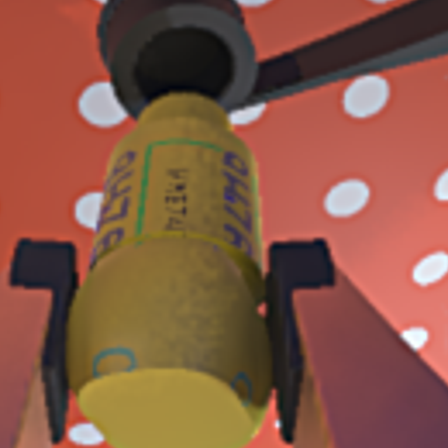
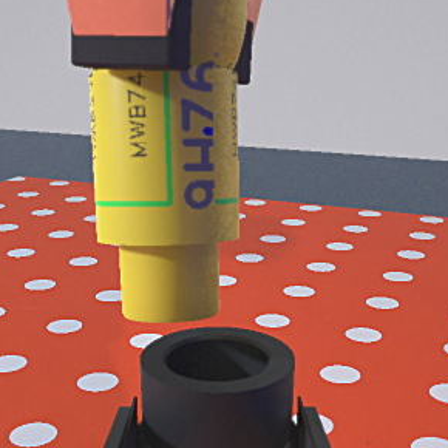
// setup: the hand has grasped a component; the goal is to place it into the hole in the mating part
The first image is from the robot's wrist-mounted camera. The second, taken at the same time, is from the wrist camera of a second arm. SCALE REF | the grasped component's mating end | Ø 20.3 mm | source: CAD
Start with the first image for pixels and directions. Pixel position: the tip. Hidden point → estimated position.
[184, 130]
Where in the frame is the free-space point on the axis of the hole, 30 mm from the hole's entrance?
[211, 143]
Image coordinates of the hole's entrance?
[184, 71]
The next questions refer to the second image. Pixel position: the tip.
[171, 314]
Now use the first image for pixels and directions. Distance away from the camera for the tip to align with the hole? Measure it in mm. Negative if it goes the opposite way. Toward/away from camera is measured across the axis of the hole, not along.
-9.7
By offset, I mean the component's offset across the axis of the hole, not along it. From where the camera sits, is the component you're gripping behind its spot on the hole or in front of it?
Behind
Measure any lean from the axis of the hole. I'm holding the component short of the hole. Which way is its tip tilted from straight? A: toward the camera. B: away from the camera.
A
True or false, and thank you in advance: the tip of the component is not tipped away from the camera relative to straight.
True
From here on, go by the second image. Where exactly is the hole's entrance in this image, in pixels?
[217, 356]
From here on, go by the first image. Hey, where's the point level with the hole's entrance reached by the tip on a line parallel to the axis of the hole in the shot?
[179, 112]
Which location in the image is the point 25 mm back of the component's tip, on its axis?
[180, 206]
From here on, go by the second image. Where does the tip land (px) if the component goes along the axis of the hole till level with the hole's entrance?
[172, 347]
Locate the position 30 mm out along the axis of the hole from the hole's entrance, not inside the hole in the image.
[217, 214]
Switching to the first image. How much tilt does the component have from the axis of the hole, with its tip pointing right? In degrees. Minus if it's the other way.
12
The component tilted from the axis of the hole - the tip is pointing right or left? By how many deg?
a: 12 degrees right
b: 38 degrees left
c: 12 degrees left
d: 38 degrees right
a
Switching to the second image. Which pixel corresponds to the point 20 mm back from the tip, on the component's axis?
[168, 216]
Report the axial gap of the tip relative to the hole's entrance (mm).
7.7
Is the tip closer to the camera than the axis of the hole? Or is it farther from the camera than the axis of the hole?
Farther
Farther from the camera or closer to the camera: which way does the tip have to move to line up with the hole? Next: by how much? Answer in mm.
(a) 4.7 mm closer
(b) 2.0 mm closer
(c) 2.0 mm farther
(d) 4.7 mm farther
a
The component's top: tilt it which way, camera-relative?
Toward the camera.
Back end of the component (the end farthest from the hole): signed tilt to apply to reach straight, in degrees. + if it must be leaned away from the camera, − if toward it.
-12°
